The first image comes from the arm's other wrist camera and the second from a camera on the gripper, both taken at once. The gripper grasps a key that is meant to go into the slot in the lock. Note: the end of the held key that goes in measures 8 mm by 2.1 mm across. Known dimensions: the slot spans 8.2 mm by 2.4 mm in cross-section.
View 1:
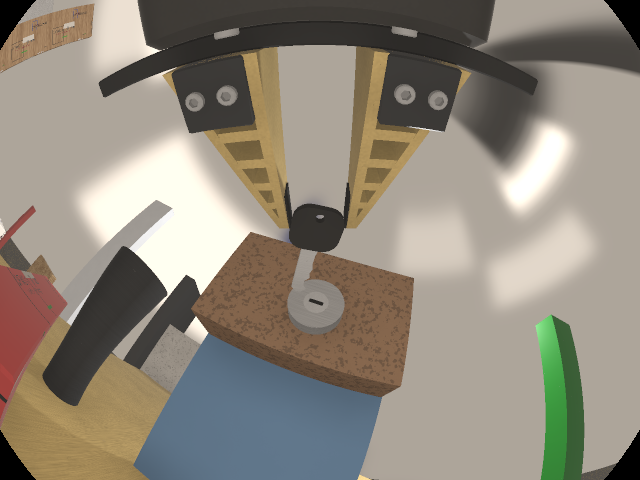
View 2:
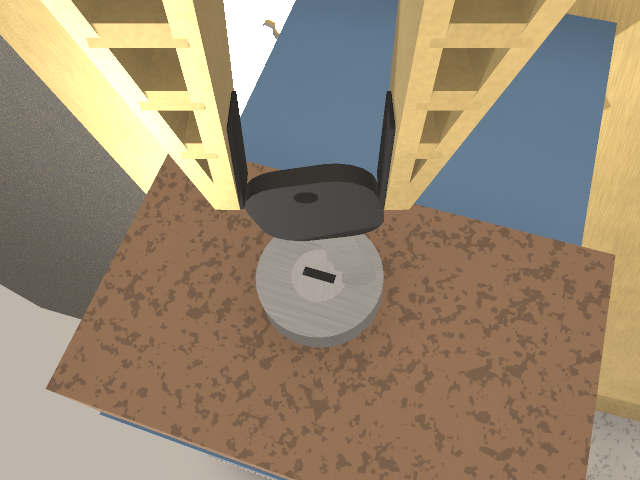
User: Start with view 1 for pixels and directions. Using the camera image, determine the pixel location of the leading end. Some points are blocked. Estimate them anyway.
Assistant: (297, 289)
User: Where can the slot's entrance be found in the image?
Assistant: (316, 302)
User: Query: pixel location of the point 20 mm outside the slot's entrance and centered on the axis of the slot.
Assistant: (318, 280)
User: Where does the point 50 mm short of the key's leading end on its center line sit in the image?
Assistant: (320, 214)
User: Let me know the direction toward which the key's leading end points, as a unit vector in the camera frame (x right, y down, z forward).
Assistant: [-0.25, 0.75, 0.62]
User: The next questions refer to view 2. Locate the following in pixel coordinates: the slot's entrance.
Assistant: (319, 275)
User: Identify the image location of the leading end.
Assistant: (361, 281)
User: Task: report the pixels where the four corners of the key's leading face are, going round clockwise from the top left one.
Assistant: (355, 277), (365, 276), (366, 284), (356, 285)
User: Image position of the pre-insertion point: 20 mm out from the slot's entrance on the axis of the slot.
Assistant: (313, 240)
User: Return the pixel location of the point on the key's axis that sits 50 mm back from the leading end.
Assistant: (304, 186)
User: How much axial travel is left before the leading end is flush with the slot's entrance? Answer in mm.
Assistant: 5.6 mm
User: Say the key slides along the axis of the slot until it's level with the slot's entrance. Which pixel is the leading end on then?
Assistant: (360, 289)
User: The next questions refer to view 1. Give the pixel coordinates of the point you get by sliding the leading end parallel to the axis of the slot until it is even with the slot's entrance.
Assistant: (298, 295)
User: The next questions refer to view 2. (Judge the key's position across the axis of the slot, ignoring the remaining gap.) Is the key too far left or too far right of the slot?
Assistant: right
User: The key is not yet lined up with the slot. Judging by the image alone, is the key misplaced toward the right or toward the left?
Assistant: Toward the right
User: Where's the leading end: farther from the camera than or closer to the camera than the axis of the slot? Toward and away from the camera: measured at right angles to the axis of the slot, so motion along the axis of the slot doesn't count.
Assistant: closer
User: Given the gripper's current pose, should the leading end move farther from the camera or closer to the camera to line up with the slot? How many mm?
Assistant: farther, 4.6 mm
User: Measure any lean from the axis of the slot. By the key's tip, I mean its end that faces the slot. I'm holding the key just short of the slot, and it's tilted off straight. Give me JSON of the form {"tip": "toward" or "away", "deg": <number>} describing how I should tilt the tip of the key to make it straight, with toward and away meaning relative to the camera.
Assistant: {"tip": "toward", "deg": 2.7}
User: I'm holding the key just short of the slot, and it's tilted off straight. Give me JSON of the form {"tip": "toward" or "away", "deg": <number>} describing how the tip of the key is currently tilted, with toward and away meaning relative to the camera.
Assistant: {"tip": "away", "deg": 2.7}
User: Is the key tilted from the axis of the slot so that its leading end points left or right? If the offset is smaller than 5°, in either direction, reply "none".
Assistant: right
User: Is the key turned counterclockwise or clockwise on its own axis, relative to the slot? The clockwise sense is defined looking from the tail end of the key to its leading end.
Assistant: counterclockwise
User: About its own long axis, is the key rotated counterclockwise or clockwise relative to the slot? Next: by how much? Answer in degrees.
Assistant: counterclockwise, 18.9°
